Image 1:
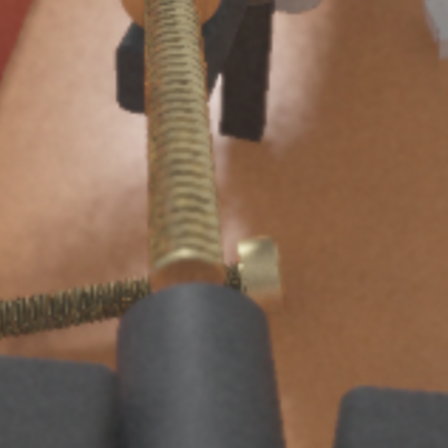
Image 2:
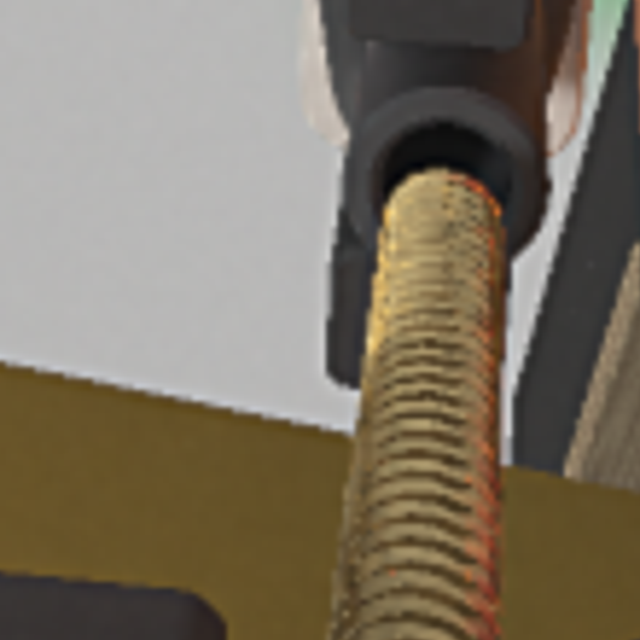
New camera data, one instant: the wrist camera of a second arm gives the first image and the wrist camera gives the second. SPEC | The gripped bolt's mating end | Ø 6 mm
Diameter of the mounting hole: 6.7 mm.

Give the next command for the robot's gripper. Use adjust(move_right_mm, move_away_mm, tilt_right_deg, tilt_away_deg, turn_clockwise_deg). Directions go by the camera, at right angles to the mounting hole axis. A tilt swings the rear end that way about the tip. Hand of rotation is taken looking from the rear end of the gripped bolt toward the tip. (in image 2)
adjust(0.0, 0.2, 0, 0, 0)

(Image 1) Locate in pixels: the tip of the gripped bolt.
[187, 281]

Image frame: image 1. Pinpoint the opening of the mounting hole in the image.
[192, 329]

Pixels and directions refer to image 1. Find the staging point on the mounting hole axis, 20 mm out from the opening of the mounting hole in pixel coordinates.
[180, 134]

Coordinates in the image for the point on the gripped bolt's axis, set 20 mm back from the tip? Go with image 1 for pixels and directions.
[177, 104]

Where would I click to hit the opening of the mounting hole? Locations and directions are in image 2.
[445, 188]

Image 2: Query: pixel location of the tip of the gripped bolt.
[443, 223]

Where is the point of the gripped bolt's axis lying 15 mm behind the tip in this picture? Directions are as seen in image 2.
[431, 392]

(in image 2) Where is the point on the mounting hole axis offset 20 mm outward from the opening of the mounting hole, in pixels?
[430, 407]

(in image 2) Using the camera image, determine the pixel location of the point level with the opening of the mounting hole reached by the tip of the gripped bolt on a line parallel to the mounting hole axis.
[445, 186]

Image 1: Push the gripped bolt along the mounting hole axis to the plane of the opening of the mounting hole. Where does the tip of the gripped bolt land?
[190, 329]

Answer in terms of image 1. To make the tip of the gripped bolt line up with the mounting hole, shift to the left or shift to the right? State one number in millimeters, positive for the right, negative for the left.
0
